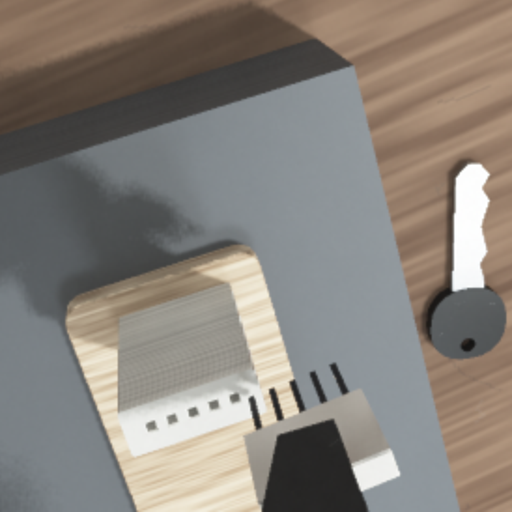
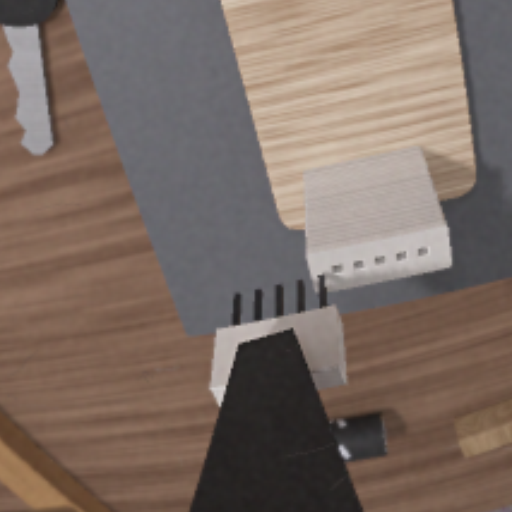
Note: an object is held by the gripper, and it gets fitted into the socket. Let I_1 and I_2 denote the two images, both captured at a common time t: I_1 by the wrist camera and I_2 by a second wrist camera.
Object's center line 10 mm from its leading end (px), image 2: [279, 329]
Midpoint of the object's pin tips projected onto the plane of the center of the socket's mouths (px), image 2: [279, 282]
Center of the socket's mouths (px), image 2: [380, 261]
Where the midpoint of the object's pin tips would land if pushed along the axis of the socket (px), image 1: [291, 377]
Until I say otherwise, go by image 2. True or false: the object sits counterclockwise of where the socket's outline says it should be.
True.
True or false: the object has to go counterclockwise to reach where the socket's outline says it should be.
False.
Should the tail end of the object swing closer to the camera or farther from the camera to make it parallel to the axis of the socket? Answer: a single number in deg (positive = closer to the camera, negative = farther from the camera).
2
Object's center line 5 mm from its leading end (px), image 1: [299, 403]
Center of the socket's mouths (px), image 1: [193, 412]
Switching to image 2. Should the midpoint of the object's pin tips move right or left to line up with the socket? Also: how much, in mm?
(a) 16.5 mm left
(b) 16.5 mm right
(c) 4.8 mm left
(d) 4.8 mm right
b
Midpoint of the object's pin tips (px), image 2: [279, 286]
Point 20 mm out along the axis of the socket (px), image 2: [394, 348]
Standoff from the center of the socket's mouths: 1.2 mm
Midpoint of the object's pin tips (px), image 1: [292, 382]
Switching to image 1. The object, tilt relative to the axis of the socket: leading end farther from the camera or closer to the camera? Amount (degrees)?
Farther, 2°
